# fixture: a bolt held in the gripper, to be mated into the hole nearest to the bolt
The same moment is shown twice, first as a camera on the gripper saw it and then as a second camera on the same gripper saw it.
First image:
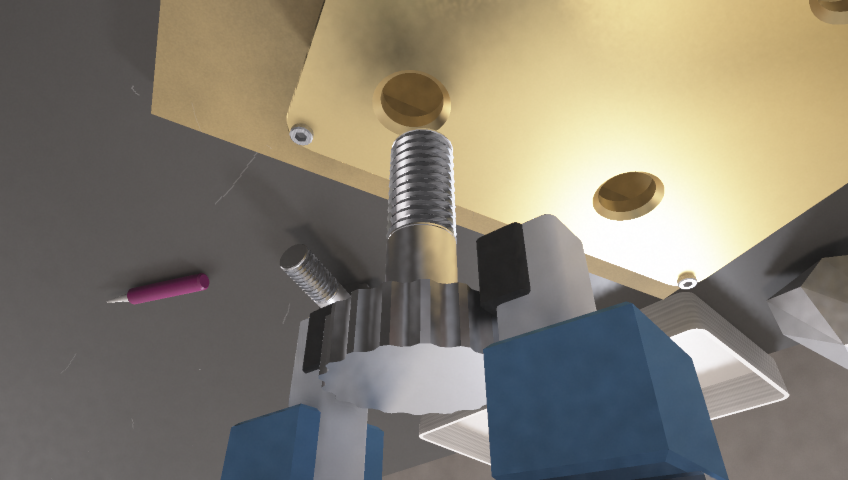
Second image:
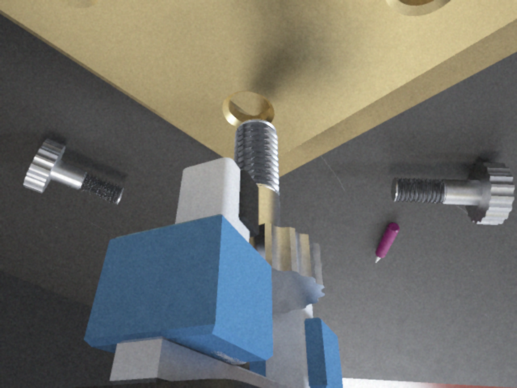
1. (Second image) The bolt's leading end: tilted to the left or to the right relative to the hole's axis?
left
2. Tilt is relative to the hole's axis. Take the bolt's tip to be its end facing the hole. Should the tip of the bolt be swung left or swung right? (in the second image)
It should be swung right.
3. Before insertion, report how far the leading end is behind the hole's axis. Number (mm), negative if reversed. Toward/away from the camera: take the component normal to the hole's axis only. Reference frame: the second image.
-2.7
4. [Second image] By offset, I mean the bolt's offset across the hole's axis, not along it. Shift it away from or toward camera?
Away
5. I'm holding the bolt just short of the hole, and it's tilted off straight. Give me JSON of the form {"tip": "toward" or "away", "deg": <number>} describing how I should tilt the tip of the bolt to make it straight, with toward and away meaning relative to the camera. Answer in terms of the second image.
{"tip": "toward", "deg": 2}
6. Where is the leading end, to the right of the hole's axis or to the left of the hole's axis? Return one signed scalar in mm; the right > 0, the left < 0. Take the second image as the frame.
4.5
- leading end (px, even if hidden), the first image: [421, 149]
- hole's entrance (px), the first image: [411, 105]
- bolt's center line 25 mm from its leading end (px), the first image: [421, 228]
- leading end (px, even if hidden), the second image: [256, 133]
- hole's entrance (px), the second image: [248, 111]
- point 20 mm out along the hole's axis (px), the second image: [240, 149]
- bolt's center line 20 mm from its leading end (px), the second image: [256, 175]
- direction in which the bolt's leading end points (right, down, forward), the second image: [0.00, -0.82, 0.57]
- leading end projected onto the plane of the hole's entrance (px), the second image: [260, 109]
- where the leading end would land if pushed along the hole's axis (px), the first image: [424, 118]
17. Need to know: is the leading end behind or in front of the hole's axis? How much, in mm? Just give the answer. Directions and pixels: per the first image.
3.7 mm behind
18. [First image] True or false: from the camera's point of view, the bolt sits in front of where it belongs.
False
